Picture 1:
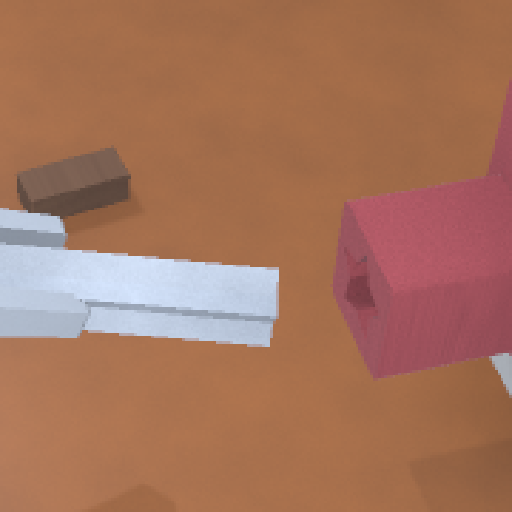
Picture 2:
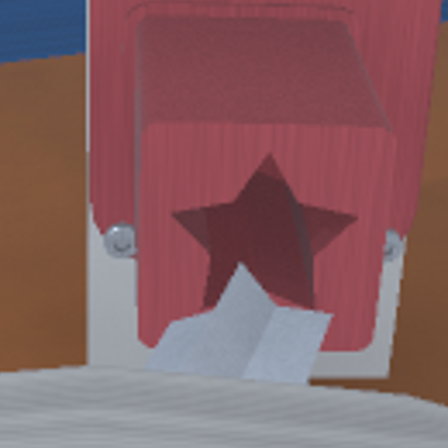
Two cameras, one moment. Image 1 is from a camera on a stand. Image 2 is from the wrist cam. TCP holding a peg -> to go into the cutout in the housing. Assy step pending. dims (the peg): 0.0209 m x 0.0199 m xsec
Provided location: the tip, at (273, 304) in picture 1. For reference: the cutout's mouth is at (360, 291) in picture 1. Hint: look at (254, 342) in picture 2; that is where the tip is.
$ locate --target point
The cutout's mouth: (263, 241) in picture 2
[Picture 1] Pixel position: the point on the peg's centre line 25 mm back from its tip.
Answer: (177, 295)
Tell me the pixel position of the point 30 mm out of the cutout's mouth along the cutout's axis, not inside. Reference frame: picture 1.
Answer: (250, 312)
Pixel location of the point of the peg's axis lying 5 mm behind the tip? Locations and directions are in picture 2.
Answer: (246, 360)
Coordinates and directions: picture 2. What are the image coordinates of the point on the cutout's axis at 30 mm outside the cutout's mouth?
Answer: (285, 359)
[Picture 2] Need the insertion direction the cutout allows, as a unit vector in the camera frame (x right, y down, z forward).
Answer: [0.00, -0.63, 0.77]
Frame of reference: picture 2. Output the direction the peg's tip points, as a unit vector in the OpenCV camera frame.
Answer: [0.30, -0.54, 0.79]
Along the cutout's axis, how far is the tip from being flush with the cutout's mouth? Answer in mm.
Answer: 22.7 mm
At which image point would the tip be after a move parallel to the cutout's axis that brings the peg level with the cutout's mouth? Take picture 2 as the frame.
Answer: (241, 255)
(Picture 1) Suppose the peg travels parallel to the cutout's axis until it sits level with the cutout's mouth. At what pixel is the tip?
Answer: (355, 288)
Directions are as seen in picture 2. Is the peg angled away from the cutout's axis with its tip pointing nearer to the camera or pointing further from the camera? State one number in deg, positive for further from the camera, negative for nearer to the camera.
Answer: 8.2
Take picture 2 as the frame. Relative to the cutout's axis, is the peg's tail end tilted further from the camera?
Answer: no
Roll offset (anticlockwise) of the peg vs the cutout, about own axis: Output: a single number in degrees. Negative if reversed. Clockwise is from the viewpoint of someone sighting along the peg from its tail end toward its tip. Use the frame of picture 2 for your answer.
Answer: 12.9
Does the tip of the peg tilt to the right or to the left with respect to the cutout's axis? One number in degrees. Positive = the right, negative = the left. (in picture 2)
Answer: 15.7
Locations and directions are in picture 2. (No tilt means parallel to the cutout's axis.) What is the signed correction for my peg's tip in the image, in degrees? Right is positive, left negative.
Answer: -15.7°
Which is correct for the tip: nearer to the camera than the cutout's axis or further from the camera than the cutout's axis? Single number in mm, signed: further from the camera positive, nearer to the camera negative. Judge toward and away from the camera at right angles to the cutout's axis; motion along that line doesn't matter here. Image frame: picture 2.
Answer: 1.6
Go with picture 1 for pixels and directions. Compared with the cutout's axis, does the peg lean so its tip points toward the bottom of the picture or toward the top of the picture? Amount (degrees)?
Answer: 16.0 degrees down
